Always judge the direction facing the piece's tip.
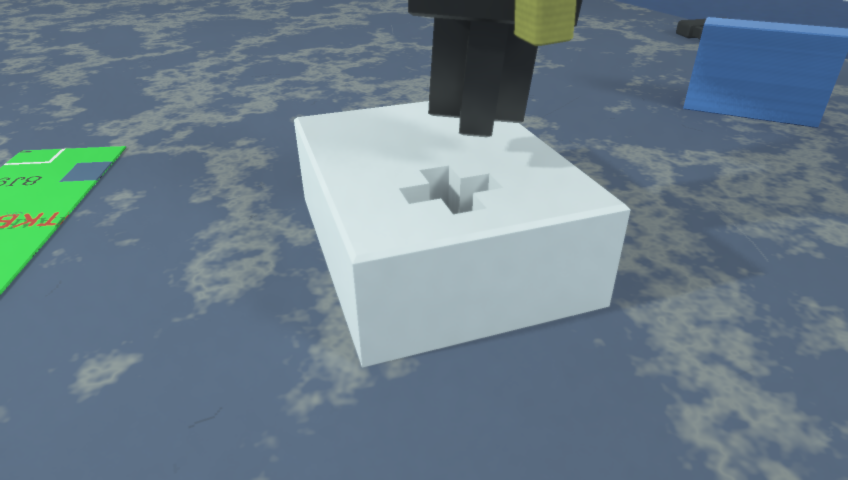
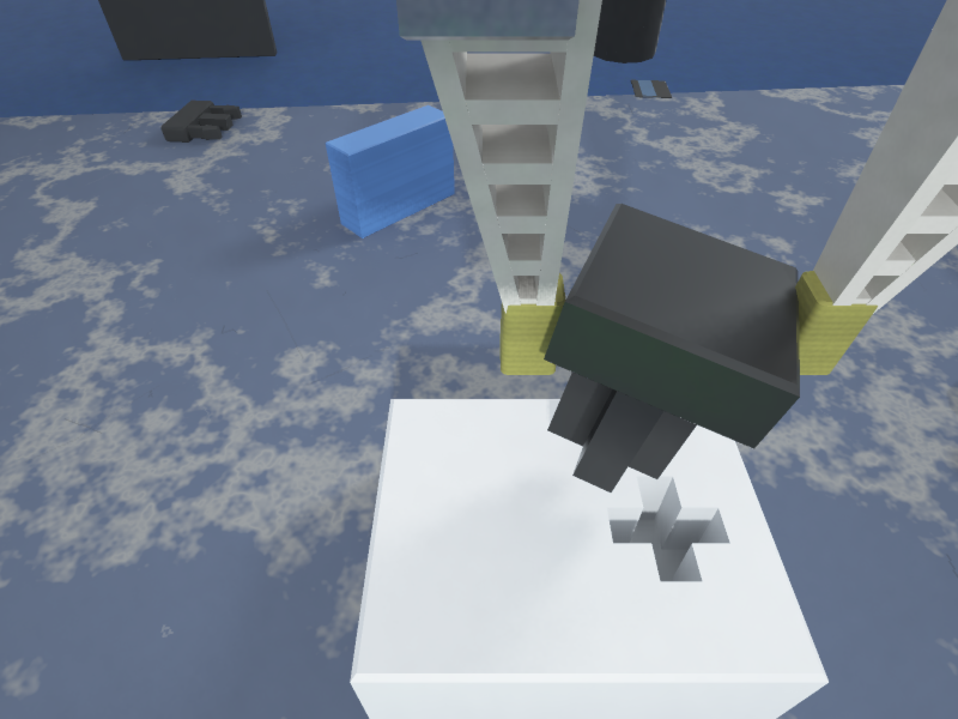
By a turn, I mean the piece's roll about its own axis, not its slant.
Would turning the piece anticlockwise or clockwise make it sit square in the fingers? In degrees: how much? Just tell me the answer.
23 degrees clockwise
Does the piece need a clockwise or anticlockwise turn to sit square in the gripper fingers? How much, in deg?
23 degrees clockwise
